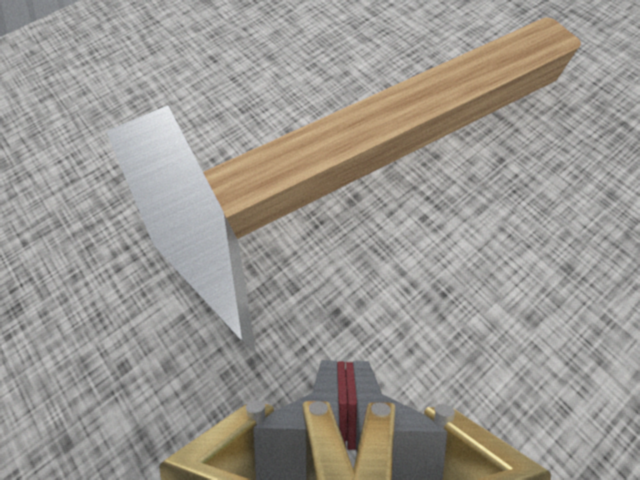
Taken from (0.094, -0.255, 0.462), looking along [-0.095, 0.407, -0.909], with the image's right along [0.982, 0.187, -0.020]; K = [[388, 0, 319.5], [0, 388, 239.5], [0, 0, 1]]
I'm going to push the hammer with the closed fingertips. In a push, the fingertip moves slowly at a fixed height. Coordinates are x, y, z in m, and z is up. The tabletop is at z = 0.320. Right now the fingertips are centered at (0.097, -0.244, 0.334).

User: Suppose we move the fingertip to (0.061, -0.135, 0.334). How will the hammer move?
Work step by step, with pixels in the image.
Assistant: The push goes from (344, 382) to (301, 104).
In the image, it goes mostly up.
The center of mass is at (210, 199).
The push's line passes right of the center of mass.
Pushing up, right of the center of mass, turns it counterclockwise.
Answer: It slides, and turns counterclockwise by about 40° (seen from above).
